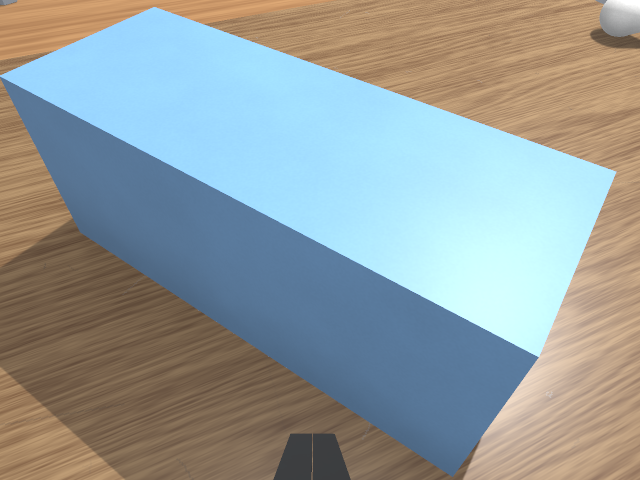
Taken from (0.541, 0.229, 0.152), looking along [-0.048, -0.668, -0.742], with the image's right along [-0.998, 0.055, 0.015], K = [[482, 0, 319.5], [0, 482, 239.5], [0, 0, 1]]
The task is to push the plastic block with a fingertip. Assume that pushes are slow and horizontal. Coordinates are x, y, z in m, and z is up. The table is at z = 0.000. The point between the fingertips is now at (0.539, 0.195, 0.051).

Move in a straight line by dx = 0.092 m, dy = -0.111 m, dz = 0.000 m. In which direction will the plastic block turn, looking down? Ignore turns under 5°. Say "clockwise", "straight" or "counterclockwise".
straight

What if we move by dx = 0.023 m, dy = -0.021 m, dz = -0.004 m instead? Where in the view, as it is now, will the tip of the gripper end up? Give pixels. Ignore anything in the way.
(211, 365)

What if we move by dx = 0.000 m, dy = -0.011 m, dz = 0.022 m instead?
(310, 341)

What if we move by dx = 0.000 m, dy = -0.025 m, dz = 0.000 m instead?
(307, 339)

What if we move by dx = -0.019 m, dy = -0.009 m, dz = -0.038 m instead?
(378, 457)
